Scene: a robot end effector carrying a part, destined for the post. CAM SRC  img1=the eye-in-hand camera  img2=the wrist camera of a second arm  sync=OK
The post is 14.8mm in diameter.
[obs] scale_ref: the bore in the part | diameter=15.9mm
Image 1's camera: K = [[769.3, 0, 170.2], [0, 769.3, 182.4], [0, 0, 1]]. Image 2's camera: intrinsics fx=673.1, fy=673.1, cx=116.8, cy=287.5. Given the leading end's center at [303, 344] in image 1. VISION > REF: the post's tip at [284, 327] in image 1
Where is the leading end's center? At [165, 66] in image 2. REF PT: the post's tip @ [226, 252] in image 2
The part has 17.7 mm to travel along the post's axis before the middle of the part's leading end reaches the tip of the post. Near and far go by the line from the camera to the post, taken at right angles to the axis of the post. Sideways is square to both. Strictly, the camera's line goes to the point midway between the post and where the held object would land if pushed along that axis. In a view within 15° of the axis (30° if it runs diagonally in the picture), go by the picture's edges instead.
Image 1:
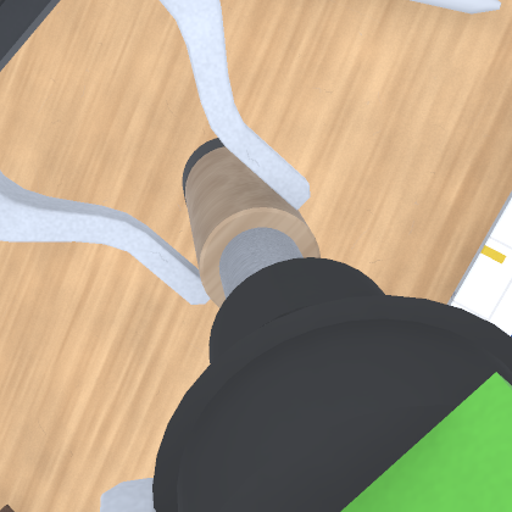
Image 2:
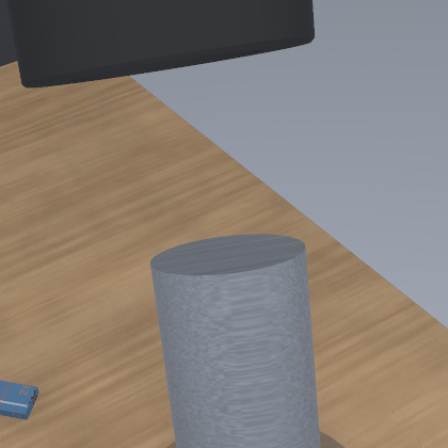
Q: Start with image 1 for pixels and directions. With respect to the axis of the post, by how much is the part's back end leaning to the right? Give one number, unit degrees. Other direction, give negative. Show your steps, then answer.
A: Leading end at [303, 344]
20 mm back along its center line: [344, 443]
If it were straight, that would be at [344, 443]
The difference has a component of 0.0 px to the right
At about 10.18 px/mm, that's 0.0 / 10.18 = 0.0 mm
Its back end leans asin(0.0 / 20) = 0° that way
Answer: 0

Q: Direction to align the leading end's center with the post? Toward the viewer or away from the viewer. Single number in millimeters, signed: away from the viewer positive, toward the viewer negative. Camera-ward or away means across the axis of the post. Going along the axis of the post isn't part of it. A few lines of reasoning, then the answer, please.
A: Image 1: leading end at [303, 344], post at [284, 327]
Image 2: leading end at [165, 66], post at [226, 252]
Let g be the gap along the axis, d the offset away from image 1's camera, and s the offset to the right in image 1
s ≈ 1.5 mm
In image 1 it looks 2.7 mm out along the axis: 0.49 g + 0.87 d - 0.01 s = 2.7
In image 2 it looks 15.6 mm out along the axis: 0.97 g + 0.23 d + 0.06 s = 15.6
Solving: g = 17.6 mm, d = -6.8 mm
Answer: 6.8
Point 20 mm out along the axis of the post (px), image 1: [313, 403]
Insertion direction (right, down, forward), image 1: [-0.04, -0.29, 0.96]
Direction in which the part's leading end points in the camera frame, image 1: [-0.04, -0.29, 0.96]
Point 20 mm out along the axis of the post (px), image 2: [202, 34]
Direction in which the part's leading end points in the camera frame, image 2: [0.15, 0.95, 0.27]
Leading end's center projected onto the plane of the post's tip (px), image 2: [191, 274]
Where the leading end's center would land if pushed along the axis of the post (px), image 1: [278, 285]
